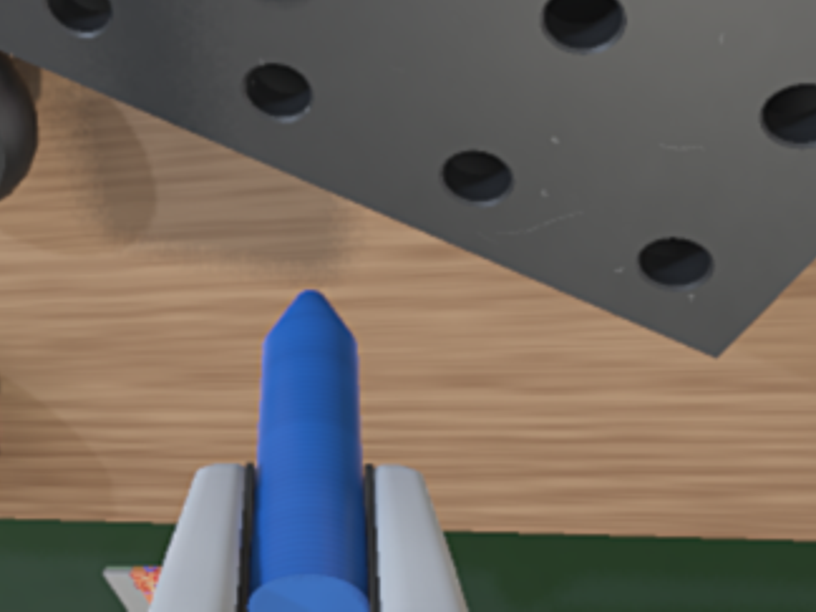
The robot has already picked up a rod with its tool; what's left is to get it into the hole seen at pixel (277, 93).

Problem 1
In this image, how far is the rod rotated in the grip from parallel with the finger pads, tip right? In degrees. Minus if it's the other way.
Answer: 0
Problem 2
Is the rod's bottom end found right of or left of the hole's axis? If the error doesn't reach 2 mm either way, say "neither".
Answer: Right
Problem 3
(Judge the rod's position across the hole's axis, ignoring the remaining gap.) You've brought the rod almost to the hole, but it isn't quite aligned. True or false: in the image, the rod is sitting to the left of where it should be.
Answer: False
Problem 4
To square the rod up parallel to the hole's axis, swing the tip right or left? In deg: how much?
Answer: 10° right
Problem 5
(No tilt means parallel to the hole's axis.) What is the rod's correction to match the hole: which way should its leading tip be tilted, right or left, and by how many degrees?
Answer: Right, 10 degrees
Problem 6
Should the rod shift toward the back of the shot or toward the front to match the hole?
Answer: Toward the back
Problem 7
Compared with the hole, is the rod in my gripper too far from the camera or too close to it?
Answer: It's too close to the camera.
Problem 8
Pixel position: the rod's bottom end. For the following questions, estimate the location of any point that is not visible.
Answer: (310, 300)
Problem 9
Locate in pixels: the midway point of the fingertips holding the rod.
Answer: (309, 475)
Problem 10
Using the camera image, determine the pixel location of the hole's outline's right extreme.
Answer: (309, 102)
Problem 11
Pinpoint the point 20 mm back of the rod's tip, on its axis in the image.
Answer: (309, 462)
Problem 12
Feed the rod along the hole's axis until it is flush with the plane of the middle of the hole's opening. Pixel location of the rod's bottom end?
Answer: (356, 81)
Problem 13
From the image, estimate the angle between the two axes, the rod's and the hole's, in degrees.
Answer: 10
